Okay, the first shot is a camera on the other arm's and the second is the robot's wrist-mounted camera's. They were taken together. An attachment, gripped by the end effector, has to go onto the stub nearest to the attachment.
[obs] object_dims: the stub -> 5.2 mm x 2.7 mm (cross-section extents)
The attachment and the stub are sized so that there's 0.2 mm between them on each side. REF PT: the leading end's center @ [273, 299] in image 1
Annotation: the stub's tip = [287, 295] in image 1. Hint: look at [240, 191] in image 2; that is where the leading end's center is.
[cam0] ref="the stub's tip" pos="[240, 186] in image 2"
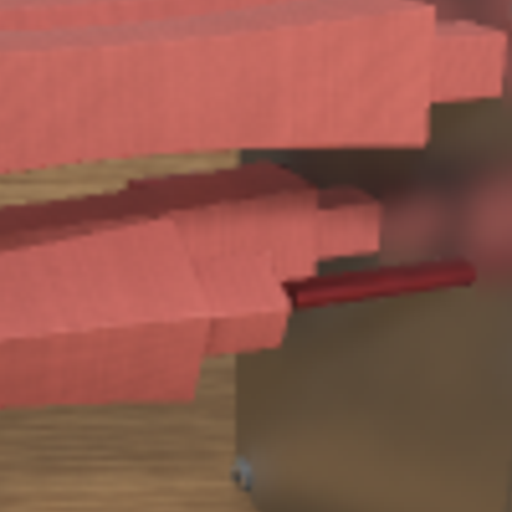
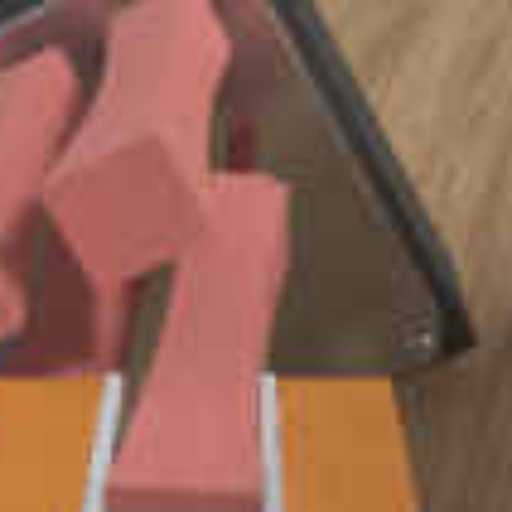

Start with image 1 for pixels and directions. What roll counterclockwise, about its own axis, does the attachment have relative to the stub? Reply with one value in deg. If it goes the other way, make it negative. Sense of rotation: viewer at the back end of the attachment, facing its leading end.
-28
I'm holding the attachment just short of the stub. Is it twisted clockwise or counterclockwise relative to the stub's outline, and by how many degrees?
Clockwise, 28 degrees.
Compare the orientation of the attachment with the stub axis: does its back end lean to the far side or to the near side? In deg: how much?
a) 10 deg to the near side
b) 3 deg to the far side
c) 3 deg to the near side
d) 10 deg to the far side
b
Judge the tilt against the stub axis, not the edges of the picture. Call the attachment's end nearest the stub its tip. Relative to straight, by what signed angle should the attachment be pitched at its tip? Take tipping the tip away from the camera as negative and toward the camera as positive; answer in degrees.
-3°
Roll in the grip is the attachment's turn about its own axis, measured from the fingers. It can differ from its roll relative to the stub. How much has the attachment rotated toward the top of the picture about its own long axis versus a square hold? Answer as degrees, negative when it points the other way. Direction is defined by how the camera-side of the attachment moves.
0
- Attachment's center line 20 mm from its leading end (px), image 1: [110, 318]
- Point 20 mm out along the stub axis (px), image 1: [128, 318]
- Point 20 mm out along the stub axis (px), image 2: [237, 242]
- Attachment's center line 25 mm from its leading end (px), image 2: [228, 269]
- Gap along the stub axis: 2 mm
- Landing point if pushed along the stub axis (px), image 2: [240, 187]
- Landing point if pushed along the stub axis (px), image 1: [288, 296]
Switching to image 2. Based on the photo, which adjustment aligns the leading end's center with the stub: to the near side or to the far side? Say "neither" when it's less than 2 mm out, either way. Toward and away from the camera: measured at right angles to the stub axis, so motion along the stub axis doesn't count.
neither
